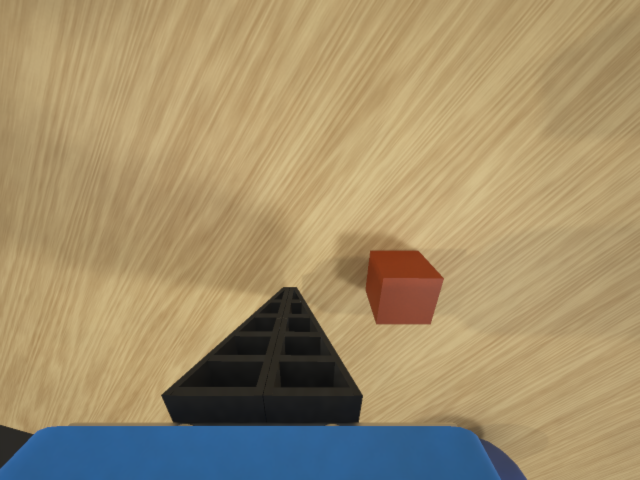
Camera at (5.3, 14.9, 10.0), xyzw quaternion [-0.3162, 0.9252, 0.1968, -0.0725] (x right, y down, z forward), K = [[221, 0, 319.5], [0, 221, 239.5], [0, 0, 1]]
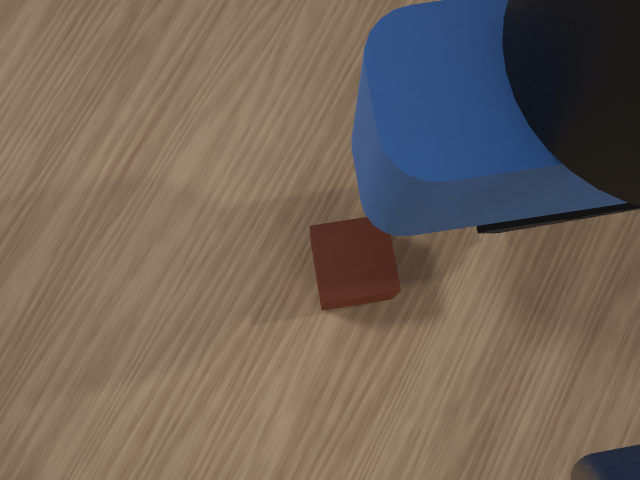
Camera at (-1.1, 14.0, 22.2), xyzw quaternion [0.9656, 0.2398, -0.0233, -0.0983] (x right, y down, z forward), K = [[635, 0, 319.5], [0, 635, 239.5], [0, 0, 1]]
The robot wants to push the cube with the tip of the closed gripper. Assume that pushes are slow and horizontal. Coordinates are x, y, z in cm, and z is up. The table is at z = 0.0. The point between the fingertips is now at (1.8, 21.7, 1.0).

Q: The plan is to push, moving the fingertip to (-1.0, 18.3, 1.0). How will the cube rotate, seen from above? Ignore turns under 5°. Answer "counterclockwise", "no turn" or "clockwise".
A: no turn

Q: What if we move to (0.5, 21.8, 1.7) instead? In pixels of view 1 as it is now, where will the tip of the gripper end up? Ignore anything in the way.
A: (309, 325)
